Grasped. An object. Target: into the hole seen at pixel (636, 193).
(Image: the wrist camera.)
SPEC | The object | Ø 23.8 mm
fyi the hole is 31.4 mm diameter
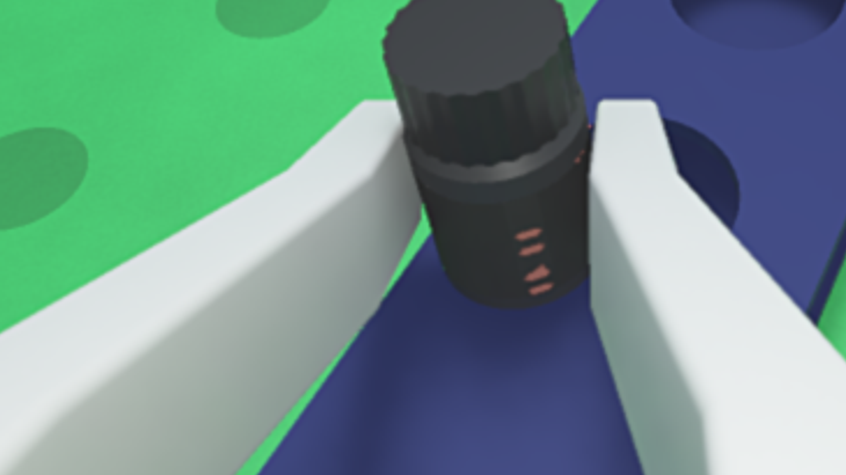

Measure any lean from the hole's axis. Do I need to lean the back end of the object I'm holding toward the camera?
Yes.
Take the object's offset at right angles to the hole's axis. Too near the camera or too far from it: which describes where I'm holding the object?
Too near the camera.
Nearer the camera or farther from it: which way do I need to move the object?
Farther from it.
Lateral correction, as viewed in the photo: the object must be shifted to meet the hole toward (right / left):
Right
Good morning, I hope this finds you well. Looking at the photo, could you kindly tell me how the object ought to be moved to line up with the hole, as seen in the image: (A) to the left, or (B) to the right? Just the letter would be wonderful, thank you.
B
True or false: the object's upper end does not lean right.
true
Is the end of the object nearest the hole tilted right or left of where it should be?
right
